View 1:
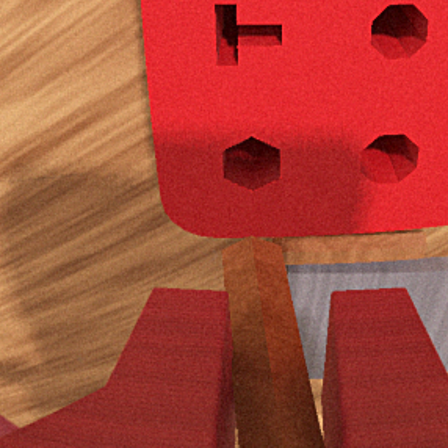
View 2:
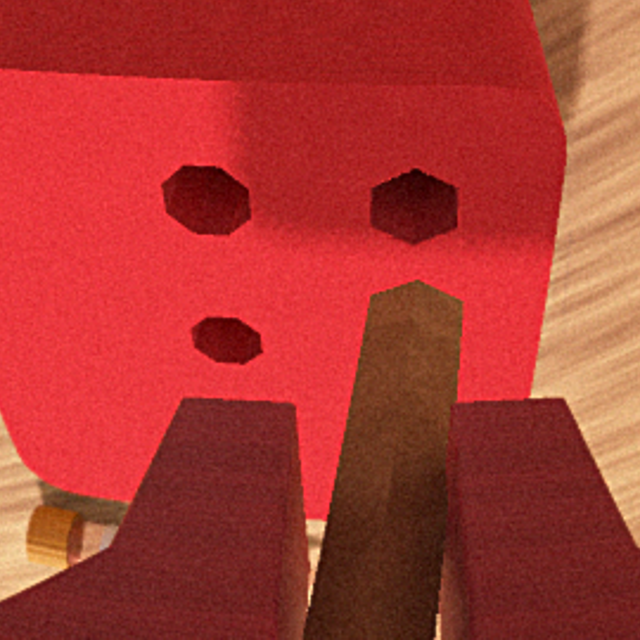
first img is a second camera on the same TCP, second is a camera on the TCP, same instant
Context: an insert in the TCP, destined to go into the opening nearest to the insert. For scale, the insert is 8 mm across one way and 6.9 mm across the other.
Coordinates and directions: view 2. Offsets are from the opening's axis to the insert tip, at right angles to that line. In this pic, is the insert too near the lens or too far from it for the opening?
Too near
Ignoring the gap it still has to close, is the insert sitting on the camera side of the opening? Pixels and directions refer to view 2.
Yes
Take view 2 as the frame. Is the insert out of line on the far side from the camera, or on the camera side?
On the camera side, 2.9 mm.
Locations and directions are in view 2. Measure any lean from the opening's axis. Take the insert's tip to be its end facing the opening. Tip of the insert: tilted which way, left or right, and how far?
5° to the right
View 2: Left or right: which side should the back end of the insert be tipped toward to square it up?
Right
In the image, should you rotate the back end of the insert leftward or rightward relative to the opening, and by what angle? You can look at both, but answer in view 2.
Rightward, 5°
